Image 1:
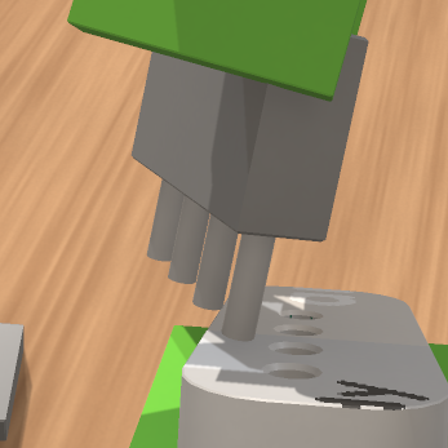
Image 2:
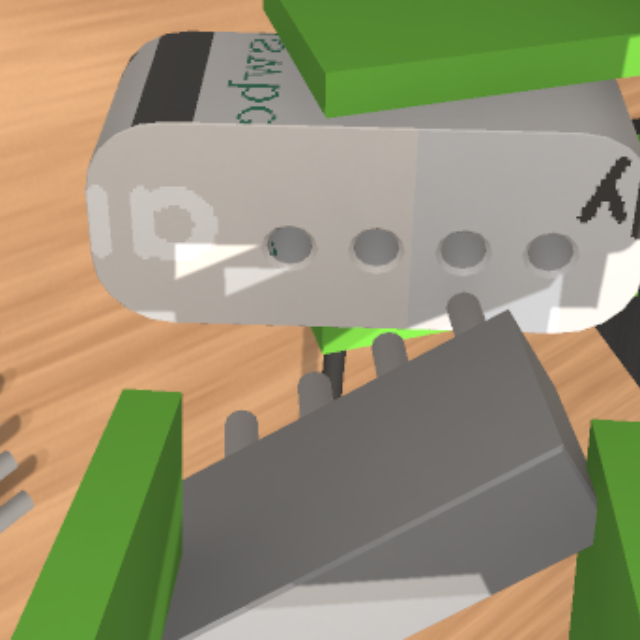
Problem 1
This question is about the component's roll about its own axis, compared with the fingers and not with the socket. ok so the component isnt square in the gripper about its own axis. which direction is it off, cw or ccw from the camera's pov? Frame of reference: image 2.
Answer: ccw

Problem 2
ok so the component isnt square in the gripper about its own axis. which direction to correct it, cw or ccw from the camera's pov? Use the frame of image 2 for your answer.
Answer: cw

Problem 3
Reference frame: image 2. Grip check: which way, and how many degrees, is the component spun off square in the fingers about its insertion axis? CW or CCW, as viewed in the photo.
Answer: CCW 31°

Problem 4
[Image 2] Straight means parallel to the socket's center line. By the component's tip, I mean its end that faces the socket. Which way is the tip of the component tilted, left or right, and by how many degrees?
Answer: Left, 6 degrees

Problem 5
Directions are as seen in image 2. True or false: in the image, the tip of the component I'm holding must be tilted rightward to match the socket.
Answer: True

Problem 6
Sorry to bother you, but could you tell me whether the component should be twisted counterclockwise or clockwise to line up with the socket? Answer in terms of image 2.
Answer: Clockwise

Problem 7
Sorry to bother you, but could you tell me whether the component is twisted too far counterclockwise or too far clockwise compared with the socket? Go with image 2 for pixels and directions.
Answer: Counterclockwise

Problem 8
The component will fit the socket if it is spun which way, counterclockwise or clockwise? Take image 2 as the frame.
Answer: clockwise

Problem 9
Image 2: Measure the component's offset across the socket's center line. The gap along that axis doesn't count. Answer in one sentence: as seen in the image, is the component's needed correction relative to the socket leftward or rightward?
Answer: Its needed correction is rightward.

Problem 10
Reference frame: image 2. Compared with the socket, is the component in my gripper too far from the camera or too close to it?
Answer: It's too far from the camera.

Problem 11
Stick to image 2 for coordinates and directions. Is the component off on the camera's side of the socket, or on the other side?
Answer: the other side

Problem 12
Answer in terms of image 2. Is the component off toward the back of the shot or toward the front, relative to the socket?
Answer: Toward the back

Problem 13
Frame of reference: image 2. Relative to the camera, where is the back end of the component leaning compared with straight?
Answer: Toward the camera

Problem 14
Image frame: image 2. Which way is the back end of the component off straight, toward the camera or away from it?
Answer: Toward the camera, by 9°.

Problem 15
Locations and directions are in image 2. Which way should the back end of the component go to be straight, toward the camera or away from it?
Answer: Away from the camera, by 9°.
